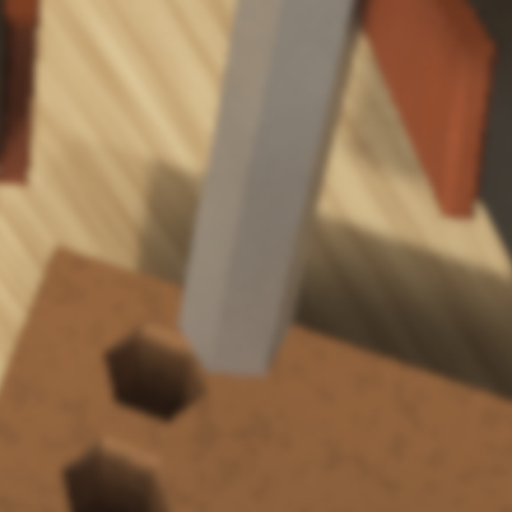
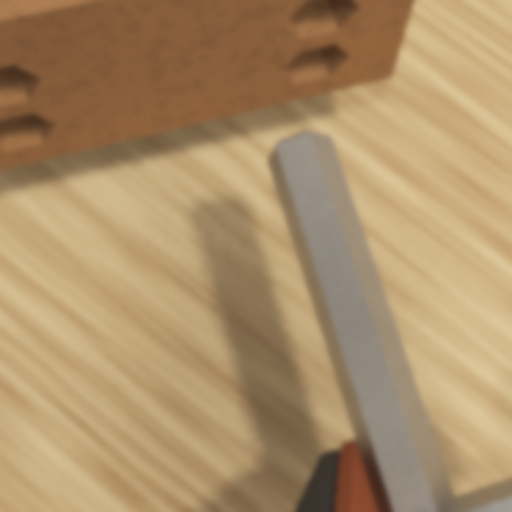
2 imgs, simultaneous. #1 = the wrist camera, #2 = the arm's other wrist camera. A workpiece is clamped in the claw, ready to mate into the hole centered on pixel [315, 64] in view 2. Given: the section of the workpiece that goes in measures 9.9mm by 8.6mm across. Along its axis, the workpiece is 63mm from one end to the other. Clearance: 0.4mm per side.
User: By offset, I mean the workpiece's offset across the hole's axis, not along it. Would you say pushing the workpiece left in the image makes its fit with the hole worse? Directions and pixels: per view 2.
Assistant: Yes
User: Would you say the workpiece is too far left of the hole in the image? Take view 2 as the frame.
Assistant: Yes
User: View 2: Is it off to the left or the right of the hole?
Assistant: left
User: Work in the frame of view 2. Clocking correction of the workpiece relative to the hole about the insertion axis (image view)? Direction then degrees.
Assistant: CW 17 deg
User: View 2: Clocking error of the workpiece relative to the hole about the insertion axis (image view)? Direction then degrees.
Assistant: CCW 17 deg
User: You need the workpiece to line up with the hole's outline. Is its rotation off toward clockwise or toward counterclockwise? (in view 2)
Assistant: It's off toward counterclockwise.
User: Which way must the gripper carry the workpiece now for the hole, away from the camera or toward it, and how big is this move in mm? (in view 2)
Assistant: Away from the camera, 3 mm.
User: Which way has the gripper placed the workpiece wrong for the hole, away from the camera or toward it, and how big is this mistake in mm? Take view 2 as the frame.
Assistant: Toward the camera, 3 mm.
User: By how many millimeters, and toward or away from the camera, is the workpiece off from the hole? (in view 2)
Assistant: 3 mm toward the camera.
